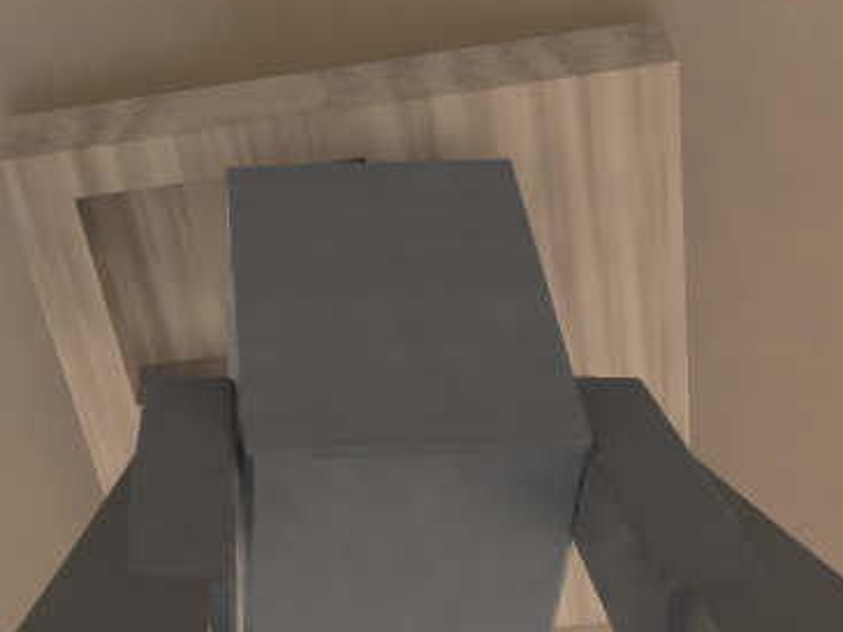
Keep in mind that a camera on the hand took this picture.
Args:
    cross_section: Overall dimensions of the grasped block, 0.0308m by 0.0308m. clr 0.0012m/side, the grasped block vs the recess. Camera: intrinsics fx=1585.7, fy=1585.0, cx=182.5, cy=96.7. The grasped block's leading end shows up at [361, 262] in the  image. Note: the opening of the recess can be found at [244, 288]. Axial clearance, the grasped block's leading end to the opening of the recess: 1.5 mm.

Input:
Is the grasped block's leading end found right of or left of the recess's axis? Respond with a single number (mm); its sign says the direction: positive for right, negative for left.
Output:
13.7

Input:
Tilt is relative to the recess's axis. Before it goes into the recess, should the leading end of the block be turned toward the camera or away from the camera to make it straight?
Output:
away

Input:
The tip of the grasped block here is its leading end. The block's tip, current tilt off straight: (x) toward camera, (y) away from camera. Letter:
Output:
x

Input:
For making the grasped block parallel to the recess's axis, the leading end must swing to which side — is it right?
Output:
Yes

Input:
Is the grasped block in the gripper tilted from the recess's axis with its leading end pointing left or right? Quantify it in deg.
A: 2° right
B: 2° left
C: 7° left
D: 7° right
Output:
B

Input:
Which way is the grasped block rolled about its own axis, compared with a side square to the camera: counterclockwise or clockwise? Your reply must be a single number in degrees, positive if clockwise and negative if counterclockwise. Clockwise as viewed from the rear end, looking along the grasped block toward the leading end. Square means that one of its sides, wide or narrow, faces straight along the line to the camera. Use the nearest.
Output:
9

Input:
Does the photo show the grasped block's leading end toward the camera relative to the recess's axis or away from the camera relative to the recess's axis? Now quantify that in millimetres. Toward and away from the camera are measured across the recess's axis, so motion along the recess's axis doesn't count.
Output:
Toward, 4.4 mm

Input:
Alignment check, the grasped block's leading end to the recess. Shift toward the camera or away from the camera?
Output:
Away

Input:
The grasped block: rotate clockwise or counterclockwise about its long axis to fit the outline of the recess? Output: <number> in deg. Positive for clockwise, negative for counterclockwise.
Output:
-10
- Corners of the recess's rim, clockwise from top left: [74, 198], [365, 156], [401, 372], [136, 405]
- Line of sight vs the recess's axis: 41°
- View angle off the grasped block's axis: 44°
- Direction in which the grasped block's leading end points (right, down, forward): [-0.02, -0.60, 0.80]
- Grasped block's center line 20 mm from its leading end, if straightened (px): [374, 387]
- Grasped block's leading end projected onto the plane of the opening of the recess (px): [360, 254]
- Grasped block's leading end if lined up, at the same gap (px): [244, 297]
